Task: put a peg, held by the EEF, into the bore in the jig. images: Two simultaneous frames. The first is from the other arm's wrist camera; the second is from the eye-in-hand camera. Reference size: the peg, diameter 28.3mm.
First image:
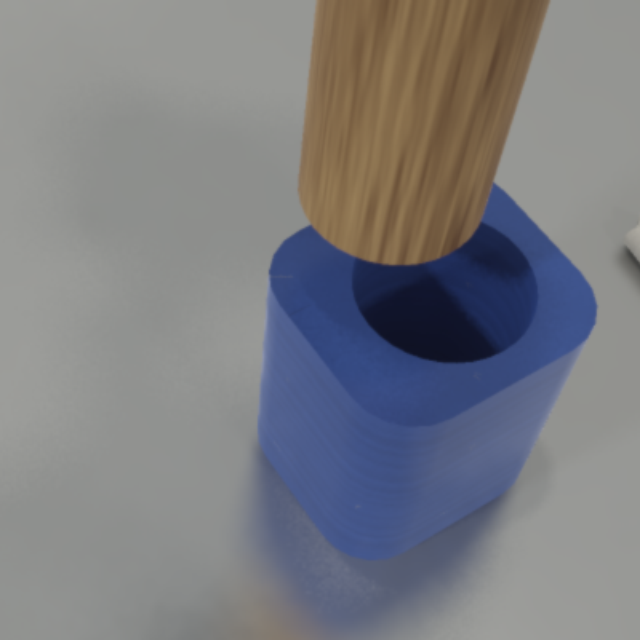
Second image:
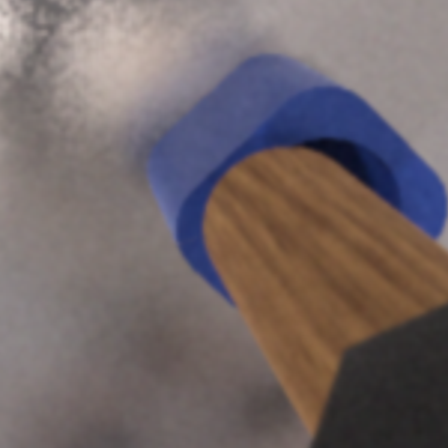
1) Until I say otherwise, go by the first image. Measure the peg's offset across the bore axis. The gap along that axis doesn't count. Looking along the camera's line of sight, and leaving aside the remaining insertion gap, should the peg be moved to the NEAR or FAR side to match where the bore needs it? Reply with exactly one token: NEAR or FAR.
NEAR

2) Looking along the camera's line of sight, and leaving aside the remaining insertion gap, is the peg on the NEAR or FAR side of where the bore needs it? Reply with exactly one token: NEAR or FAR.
FAR

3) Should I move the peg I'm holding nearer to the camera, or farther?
I should move it nearer.

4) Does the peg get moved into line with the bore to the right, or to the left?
right
